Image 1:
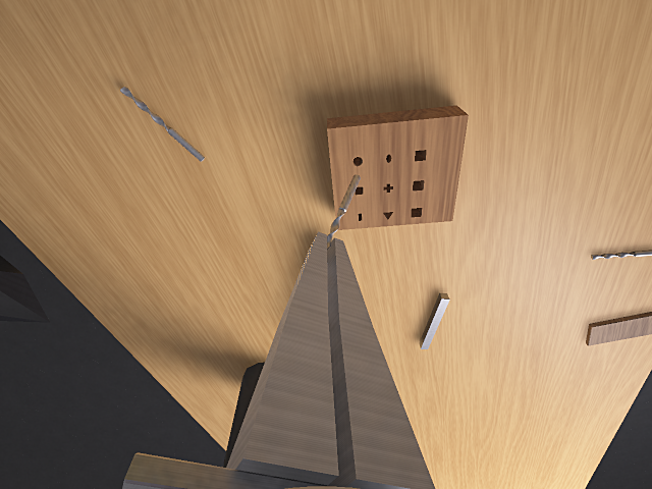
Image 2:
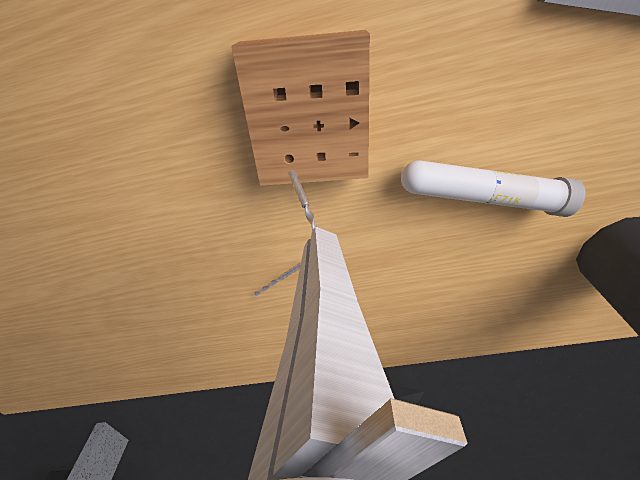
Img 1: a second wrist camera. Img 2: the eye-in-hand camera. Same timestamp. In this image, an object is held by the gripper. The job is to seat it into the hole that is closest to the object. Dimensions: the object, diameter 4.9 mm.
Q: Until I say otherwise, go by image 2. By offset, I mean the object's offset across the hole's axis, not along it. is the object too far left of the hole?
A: no

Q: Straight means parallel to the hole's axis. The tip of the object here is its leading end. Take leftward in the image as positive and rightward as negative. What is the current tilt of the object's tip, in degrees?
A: 24°

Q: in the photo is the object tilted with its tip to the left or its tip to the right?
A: left

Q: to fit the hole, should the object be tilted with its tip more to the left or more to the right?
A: right

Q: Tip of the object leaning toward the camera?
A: Yes

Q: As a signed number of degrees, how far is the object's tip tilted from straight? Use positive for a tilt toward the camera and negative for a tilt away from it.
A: +18°
